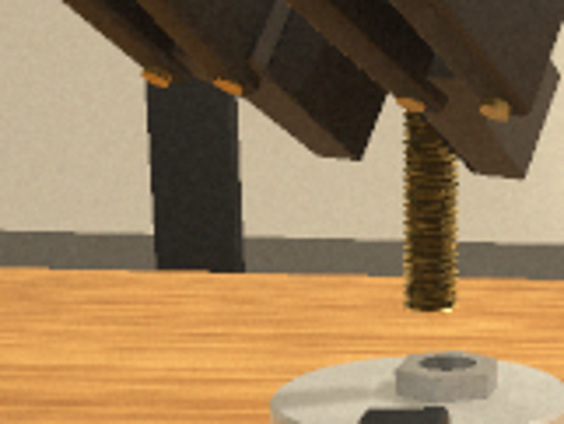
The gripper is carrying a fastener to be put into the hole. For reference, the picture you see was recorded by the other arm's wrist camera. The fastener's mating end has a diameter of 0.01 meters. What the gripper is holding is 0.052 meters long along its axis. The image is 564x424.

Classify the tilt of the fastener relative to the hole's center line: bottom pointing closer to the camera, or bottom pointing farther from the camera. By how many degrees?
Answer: 0°

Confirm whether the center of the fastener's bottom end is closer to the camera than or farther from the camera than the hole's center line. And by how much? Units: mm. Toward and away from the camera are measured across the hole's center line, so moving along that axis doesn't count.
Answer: Unclear from this view: probably between 5.0 mm closer and 5.0 mm farther. A closer look or another angle would help.

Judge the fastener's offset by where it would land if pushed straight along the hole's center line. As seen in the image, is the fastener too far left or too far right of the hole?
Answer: Too far left
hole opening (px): [447, 363]
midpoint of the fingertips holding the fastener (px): [436, 115]
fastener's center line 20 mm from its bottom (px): [430, 199]
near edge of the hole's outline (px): [447, 370]
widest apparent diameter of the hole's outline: 57 px
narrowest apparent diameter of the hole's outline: 15 px
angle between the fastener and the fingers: 54°
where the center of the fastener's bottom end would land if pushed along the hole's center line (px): [431, 361]
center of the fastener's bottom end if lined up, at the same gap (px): [446, 309]
